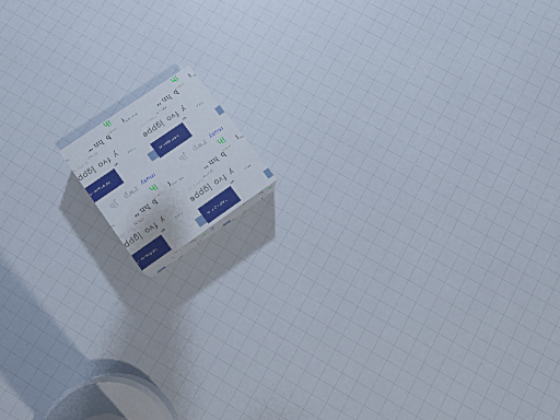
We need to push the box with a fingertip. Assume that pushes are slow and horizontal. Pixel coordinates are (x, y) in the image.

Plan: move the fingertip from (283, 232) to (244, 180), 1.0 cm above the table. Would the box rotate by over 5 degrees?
Yes.
